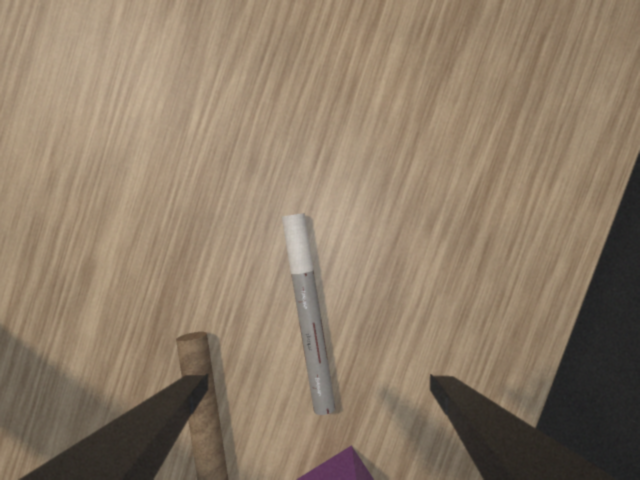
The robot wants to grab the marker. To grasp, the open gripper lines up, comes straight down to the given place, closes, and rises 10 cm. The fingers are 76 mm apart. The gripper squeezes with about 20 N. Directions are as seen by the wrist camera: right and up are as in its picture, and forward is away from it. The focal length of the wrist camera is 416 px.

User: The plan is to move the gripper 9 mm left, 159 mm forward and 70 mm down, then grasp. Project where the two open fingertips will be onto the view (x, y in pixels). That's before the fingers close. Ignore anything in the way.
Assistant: (254, 403) and (359, 403)

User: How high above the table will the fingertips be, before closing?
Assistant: 2 mm

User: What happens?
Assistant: It's held firmly, and lifts cleanly.

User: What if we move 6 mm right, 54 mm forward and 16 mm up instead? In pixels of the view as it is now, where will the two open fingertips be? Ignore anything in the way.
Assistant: (251, 308) and (411, 308)

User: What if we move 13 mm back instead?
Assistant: (197, 396) and (440, 397)
